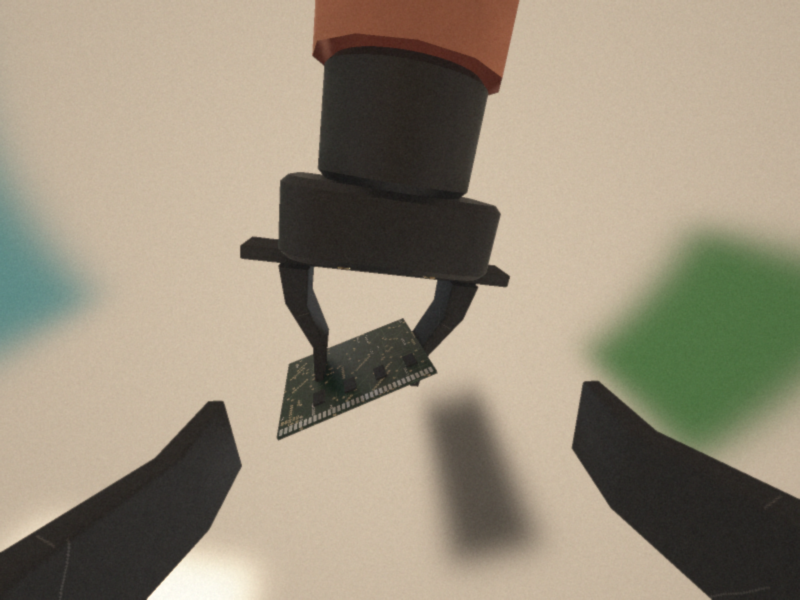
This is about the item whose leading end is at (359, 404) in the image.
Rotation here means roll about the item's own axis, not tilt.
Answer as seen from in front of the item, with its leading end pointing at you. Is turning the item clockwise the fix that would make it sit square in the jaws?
Yes
